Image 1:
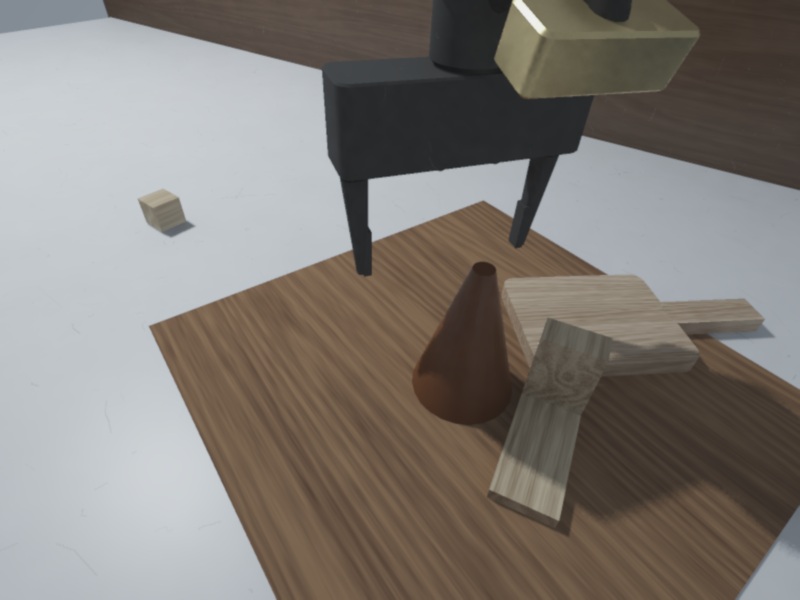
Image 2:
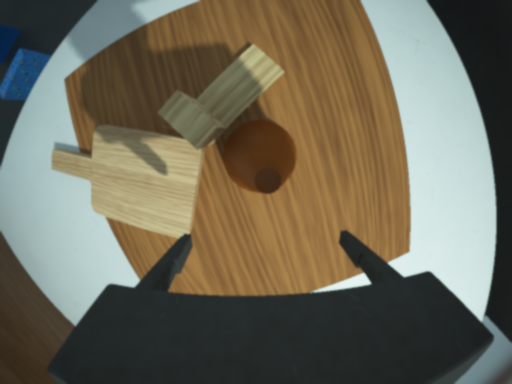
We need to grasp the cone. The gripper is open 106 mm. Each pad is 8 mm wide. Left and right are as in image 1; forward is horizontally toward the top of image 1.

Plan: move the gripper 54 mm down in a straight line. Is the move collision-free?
Yes
